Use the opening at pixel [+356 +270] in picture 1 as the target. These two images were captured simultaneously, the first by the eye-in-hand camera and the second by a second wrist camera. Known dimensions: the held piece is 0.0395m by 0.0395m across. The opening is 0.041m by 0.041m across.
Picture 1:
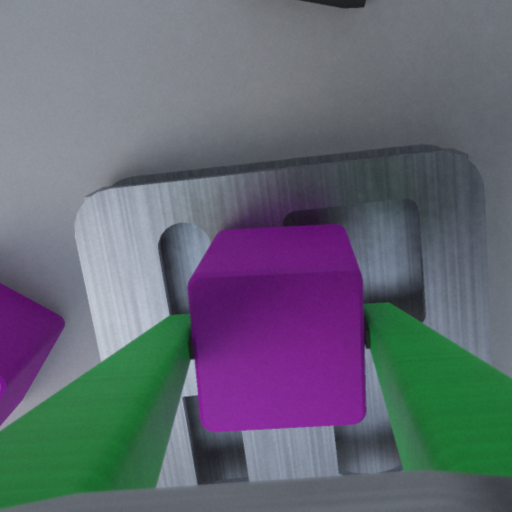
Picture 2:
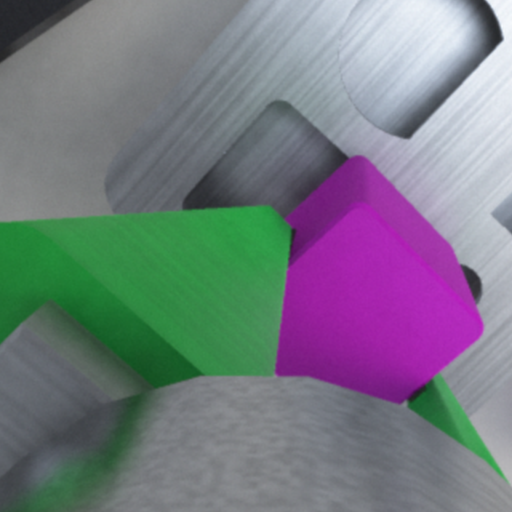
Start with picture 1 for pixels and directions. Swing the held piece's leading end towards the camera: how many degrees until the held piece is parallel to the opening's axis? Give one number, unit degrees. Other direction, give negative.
1
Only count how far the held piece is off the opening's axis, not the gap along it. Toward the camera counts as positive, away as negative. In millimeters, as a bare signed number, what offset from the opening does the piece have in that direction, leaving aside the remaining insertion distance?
-2.2
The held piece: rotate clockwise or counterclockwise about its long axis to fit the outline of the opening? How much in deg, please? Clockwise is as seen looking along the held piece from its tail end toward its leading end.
4° counterclockwise
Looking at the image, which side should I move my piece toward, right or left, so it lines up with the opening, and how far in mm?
Right, 22.6 mm
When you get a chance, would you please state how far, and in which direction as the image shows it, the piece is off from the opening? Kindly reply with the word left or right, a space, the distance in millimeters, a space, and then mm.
left 22.6 mm
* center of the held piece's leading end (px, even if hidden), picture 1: [284, 289]
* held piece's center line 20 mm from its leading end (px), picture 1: [282, 311]
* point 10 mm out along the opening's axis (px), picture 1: [359, 280]
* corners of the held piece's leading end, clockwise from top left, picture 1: [217, 232], [343, 226], [347, 343], [227, 350]
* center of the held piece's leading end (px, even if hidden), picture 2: [356, 250]
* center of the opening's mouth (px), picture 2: [285, 203]
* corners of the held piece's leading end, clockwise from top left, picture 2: [257, 248], [358, 153], [453, 252], [354, 340]
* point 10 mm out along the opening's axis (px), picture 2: [282, 213]
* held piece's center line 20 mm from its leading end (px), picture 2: [356, 277]
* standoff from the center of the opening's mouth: 0.6 mm
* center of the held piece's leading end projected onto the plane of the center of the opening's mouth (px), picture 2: [356, 250]
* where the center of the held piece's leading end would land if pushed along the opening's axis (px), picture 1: [284, 288]
